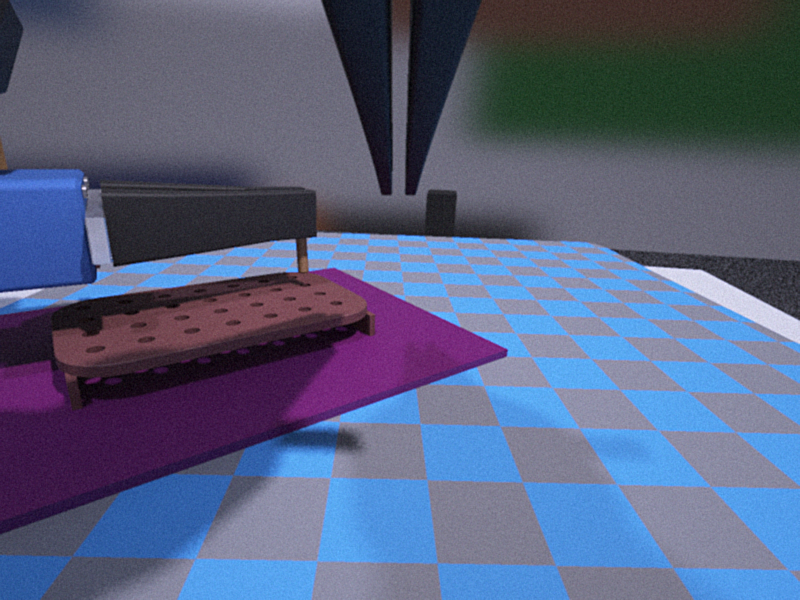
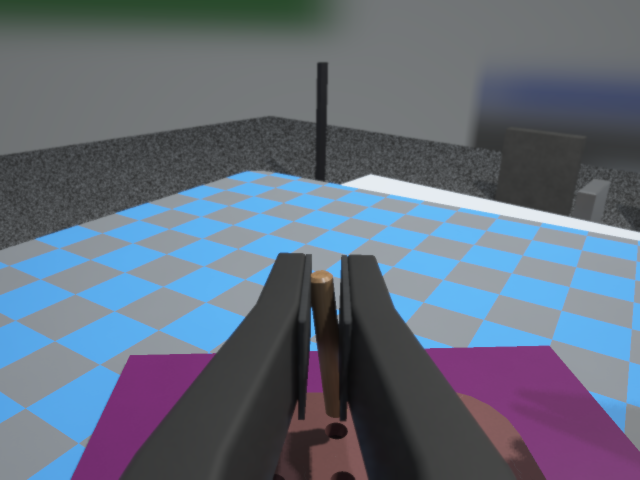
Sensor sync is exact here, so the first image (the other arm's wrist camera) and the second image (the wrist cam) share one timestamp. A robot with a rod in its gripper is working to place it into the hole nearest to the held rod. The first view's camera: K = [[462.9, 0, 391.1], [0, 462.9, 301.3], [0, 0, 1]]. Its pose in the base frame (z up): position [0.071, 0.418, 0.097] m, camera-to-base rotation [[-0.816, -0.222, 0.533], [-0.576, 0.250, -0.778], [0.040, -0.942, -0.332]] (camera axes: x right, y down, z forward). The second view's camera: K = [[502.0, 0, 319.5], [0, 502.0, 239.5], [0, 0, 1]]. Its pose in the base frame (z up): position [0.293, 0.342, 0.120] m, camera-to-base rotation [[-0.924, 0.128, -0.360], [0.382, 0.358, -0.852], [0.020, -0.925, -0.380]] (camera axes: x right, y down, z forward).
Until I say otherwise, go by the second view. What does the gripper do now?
Swing the rod's tail end 7° right, pivoting on its bottom. Move the rod 1 mm away from the camera. Then push it straight in.
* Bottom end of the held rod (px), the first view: (303, 272)
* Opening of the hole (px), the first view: (305, 285)
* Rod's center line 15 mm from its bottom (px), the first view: (301, 245)
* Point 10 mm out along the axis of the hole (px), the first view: (304, 267)
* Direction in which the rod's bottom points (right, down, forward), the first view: [0.03, 0.97, 0.23]
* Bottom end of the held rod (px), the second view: (336, 412)
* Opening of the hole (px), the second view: (336, 430)
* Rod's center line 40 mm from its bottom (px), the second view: (320, 278)
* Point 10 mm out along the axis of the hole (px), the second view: (337, 401)
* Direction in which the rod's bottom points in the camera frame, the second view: [0.11, 0.92, 0.37]
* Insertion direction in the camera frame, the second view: [-0.02, 0.92, 0.38]
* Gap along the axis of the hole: 7 mm
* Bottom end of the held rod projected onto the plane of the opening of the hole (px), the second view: (335, 433)
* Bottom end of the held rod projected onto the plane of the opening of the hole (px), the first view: (303, 285)
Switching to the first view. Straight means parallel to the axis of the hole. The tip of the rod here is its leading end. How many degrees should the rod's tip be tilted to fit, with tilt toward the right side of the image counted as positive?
-3°
